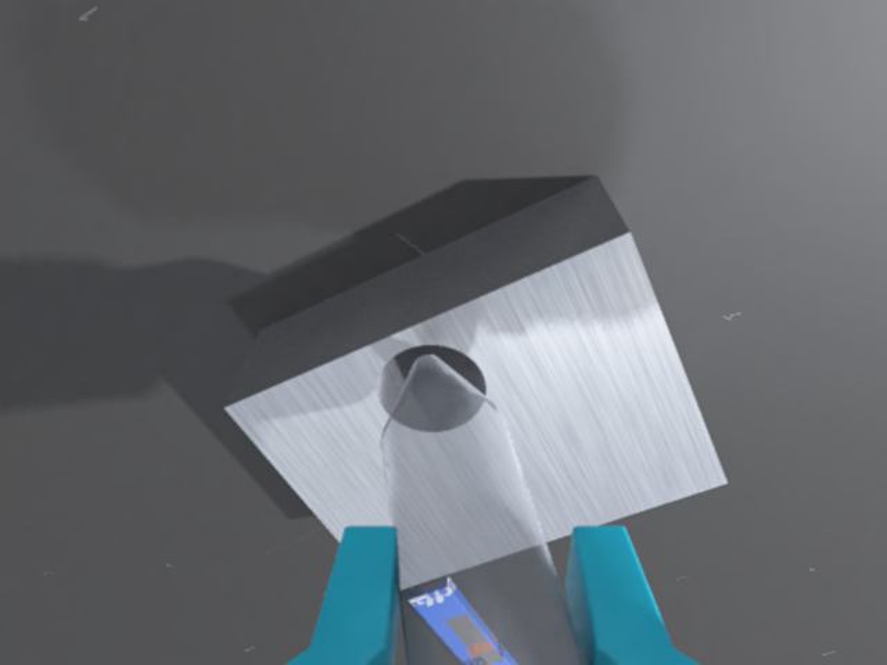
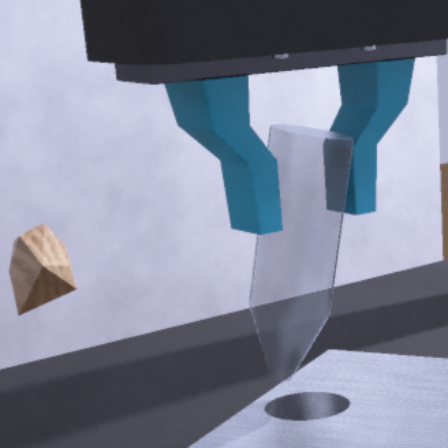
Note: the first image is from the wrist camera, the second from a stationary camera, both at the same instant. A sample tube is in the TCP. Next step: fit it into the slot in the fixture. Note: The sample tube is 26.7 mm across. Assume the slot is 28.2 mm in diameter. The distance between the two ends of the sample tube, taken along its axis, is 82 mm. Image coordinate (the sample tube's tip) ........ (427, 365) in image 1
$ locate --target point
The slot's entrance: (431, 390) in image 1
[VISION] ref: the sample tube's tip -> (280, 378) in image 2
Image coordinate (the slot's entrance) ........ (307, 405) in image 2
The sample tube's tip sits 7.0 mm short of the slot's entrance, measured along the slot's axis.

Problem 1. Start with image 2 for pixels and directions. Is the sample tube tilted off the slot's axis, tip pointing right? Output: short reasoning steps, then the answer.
Tip at (280, 378)
50 mm back along its center line: (299, 230)
If it were straight, that would be at (269, 230)
The difference has a component of 30.3 px right
At about 3.14 px/mm, that's 30.3 / 3.14 = 9.6 mm
Its tail end leans asin(9.6 / 50) = 11° that way, so its tip points left
Final answer: no

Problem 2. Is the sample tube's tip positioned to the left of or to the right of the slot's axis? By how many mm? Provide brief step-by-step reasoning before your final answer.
Tip at (280, 378), slot at (307, 405)
Gap along the axis ≈ 7.0 mm
Pushed straight in, it lands at (282, 397)
Its miss has a component of 24.5 px left
Scale that way ≈ 3.03 px/mm
Offset = 24.5 / 3.03 = 8.1 mm
Final answer: 8.1 mm left

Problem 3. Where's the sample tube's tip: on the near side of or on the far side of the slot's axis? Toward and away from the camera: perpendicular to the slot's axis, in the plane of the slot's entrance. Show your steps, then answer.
Image 2: tip at (280, 378), slot at (307, 405)
Image 1: tip at (427, 365), slot at (431, 390)
Let g be the gap along the axis, d the offset away from image 2's camera, and s the offset to the right in image 2
s ≈ -8.1 mm
In image 2 it looks 9.8 mm out along the axis: 0.94 g + 0.33 d = 9.8
In image 1 it looks -5.9 mm out along the axis: 0.6 g - 0.66 d + 0.44 s = -5.9
Solving: g = 7.0 mm, d = 9.9 mm
Final answer: far side
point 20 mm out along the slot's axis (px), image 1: (429, 442)
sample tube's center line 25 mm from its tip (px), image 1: (444, 441)
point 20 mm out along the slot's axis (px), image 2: (303, 347)
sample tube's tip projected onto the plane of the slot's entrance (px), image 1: (428, 349)

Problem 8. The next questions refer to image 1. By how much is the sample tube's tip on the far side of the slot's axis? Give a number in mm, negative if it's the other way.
-12.6

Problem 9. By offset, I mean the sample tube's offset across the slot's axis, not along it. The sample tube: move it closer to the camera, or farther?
Farther

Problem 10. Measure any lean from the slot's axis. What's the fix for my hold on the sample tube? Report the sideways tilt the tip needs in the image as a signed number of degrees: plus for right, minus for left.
10°

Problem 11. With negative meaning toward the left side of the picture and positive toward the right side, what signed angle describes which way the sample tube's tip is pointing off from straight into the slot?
-10°
